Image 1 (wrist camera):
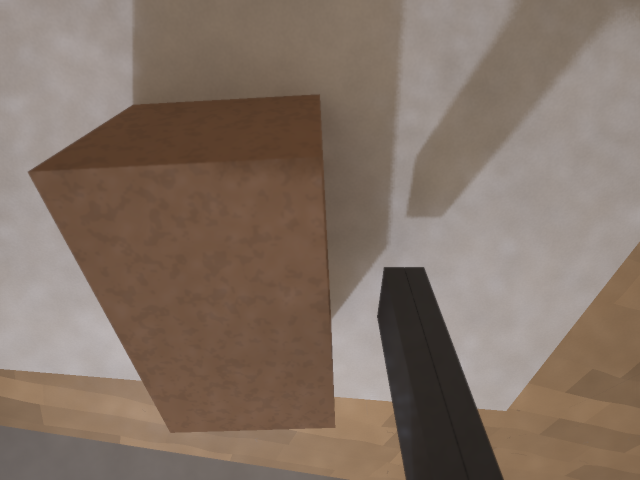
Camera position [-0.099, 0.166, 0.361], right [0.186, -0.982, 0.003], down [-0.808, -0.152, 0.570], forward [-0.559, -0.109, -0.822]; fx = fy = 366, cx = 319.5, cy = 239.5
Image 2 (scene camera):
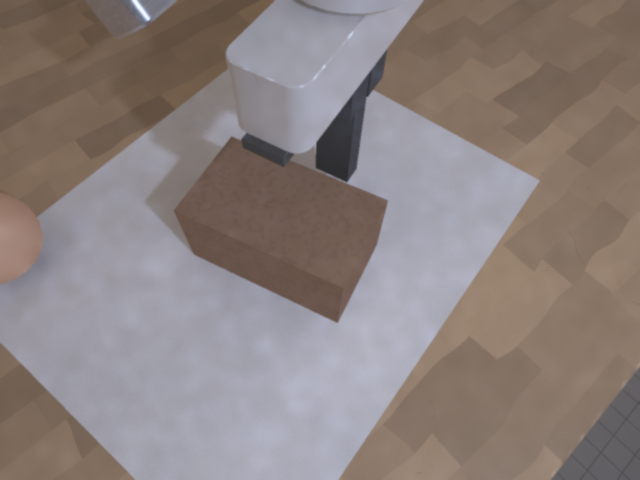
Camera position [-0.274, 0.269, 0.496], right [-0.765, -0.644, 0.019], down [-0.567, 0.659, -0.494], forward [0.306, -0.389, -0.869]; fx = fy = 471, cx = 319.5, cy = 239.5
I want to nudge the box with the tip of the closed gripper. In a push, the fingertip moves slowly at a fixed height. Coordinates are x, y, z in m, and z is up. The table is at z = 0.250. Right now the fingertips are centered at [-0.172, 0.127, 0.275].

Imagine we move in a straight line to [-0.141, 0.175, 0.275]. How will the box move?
It slides, and turns counterclockwise by about 25° (seen from above).

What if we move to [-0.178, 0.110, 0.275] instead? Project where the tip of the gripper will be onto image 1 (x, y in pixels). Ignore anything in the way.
[441, 311]

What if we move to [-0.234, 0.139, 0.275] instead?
[323, 398]

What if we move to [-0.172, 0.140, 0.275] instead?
[357, 285]
